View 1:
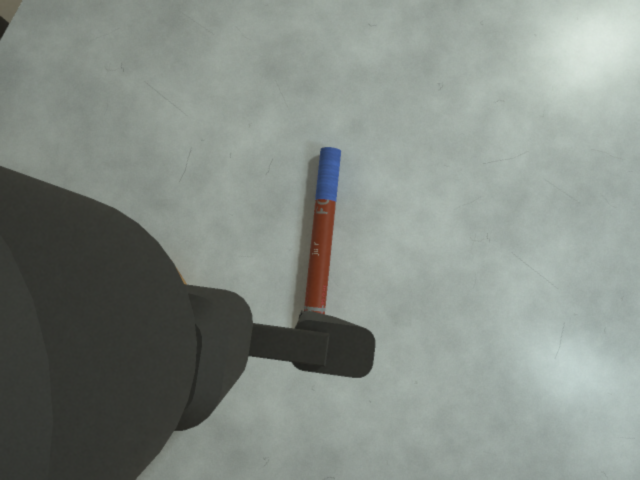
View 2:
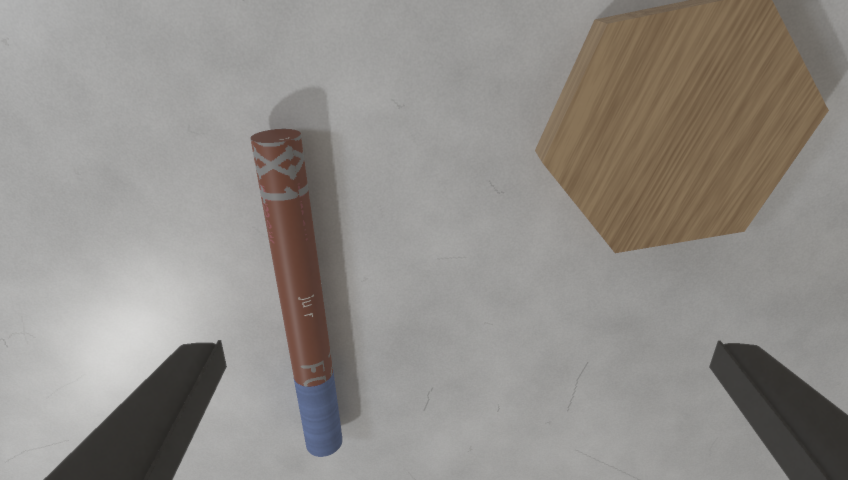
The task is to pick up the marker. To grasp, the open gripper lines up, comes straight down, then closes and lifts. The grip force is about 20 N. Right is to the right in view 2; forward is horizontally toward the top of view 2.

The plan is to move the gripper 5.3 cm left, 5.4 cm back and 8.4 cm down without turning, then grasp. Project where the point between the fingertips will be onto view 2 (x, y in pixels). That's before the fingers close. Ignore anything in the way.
[308, 321]

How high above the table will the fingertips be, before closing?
1.0 cm

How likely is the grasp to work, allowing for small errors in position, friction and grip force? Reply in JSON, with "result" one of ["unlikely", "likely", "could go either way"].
{"result": "could go either way"}
